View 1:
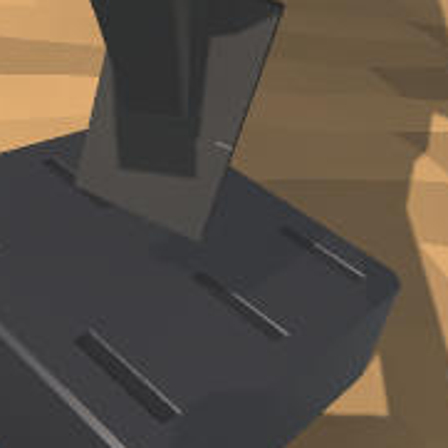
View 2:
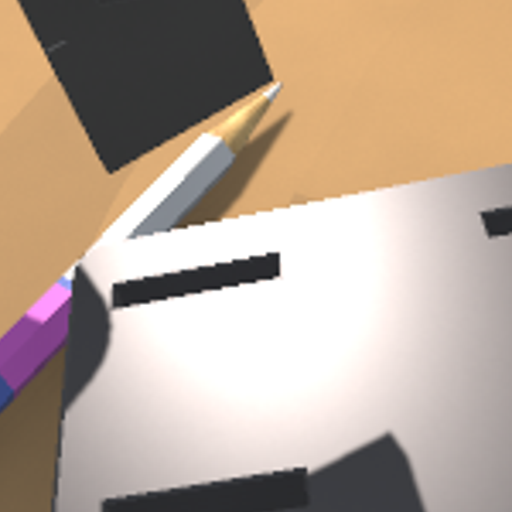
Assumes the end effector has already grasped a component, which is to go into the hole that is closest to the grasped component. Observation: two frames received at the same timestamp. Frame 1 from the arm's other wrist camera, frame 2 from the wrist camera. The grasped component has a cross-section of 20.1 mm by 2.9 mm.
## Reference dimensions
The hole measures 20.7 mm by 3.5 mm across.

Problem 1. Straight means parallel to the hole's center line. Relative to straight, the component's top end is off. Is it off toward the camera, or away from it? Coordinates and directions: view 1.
toward

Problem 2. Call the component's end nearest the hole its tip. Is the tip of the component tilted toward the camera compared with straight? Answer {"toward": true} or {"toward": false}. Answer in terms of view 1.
{"toward": false}

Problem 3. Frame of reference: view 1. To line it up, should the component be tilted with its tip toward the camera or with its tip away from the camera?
Tilt it 4° with its tip toward the camera.

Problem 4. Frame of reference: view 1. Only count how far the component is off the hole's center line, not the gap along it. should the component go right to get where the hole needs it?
yes

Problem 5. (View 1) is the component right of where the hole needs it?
no

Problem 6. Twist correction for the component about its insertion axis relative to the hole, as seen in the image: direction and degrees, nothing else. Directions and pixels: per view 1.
clockwise 23°

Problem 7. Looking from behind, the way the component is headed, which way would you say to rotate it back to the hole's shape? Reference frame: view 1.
Clockwise.

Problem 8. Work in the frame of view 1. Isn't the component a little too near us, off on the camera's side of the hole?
No

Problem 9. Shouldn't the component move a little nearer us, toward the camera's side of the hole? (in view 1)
Yes

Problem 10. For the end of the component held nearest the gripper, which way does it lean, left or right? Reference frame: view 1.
right

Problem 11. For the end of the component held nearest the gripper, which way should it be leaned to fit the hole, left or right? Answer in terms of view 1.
left
